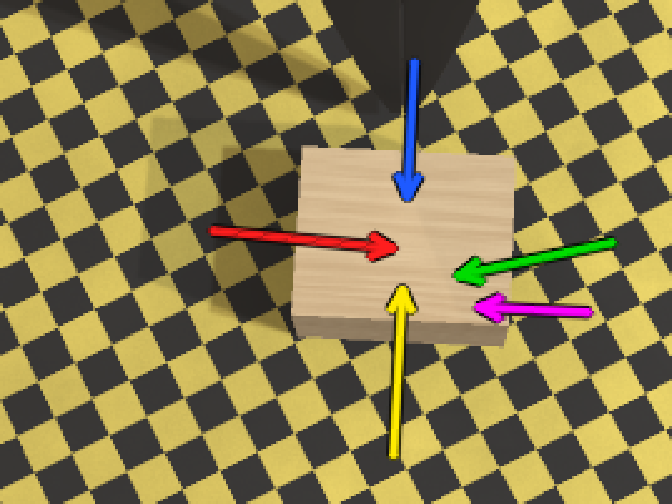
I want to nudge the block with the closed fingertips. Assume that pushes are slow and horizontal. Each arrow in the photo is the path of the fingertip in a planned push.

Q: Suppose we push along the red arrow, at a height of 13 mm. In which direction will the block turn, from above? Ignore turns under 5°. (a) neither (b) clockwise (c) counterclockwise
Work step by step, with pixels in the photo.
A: The push goes from (212, 230) to (391, 248).
In the photo, it goes mostly right.
The center of mass is at (404, 248).
The push's line passes through the center of mass.
Pushing right, through the center of mass, slides it with almost no turn.
Answer: a
